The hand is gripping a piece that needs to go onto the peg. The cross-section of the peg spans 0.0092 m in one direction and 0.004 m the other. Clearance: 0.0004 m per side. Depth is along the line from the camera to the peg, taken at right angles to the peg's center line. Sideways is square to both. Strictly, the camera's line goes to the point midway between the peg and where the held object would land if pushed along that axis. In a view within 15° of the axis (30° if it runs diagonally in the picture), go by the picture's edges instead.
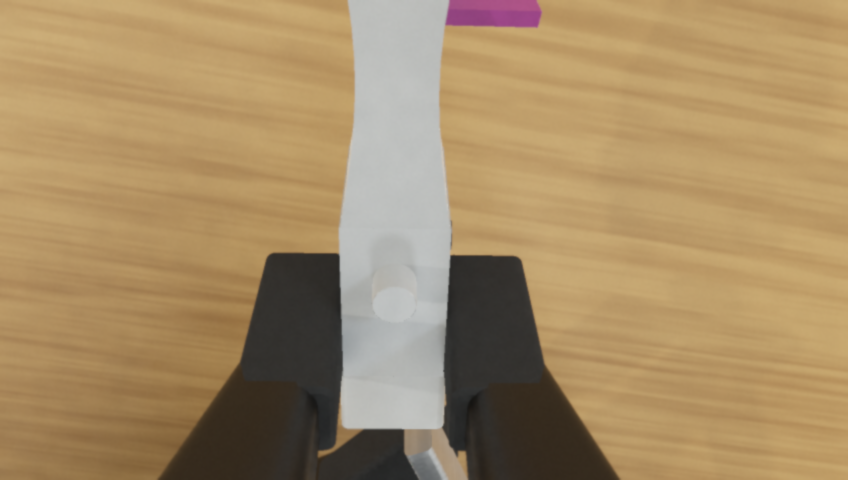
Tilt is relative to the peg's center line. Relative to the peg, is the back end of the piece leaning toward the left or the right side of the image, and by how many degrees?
Toward the right side, 21 degrees
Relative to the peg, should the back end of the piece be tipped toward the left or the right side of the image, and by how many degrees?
Toward the left side, 21 degrees
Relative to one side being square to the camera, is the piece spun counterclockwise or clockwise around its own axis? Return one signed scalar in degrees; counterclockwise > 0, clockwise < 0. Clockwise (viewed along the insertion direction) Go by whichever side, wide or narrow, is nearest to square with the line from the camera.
0
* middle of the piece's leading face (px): (393, 380)
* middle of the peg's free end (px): (417, 428)
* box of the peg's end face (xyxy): [404, 400, 432, 457]
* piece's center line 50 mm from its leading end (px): (398, 7)
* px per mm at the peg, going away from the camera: 4.9
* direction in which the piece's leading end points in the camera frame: [-0.03, 0.84, 0.54]
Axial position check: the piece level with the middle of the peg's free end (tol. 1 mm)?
no
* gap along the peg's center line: 10 mm
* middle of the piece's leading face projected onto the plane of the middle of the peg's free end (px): (417, 428)
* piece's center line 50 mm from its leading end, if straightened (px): (214, 38)
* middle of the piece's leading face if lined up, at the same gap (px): (393, 380)
